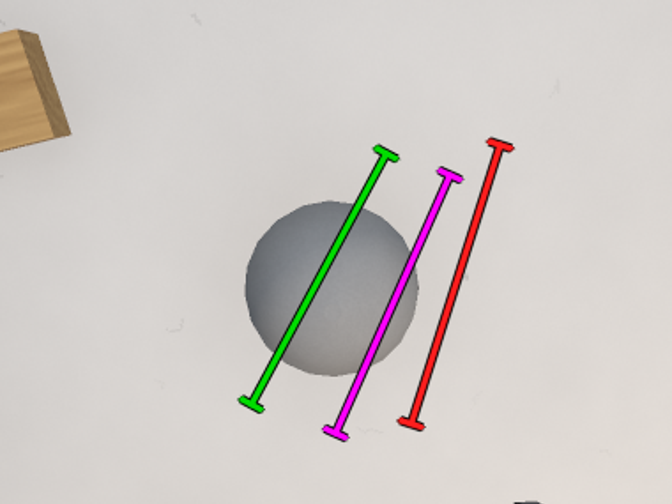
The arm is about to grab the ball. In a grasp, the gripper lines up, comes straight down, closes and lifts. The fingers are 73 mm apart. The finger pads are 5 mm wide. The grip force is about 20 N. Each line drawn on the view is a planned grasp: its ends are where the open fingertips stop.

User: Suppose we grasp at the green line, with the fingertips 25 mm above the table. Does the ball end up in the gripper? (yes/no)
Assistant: yes
